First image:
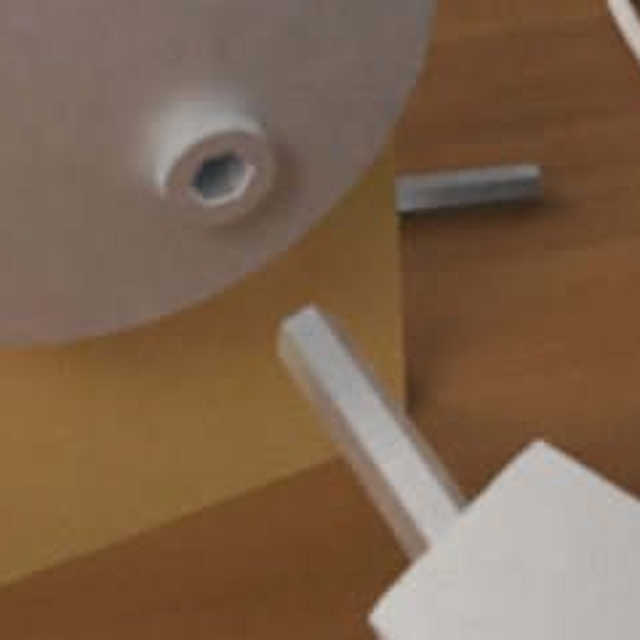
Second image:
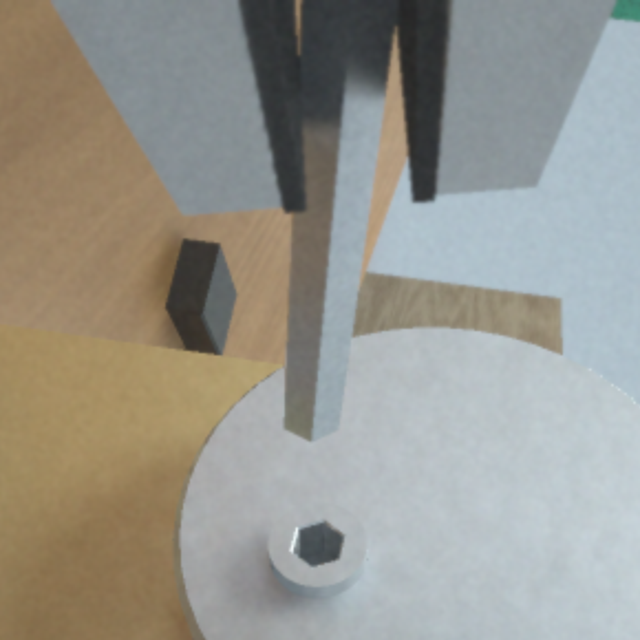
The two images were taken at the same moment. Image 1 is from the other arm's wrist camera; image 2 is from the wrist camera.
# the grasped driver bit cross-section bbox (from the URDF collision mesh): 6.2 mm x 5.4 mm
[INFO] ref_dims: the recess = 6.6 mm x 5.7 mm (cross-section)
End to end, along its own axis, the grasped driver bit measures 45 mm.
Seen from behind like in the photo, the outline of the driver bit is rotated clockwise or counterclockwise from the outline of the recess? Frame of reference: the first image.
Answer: counterclockwise

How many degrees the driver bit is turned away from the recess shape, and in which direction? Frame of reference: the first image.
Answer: 13° counterclockwise

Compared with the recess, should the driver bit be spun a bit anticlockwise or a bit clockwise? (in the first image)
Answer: clockwise

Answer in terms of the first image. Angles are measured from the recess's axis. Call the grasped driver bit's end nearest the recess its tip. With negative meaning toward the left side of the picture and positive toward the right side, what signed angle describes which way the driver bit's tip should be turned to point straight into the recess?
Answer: +4°

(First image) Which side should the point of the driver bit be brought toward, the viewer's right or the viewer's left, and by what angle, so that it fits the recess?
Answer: The viewer's right, 4°

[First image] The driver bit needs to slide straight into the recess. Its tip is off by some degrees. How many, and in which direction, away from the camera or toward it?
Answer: 5 degrees, away from the camera.

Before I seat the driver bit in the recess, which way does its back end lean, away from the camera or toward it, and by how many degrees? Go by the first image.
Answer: Toward the camera, by 5 degrees.

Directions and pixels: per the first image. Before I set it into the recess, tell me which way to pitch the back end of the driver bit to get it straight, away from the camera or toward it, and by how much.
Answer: Away from the camera by 5°
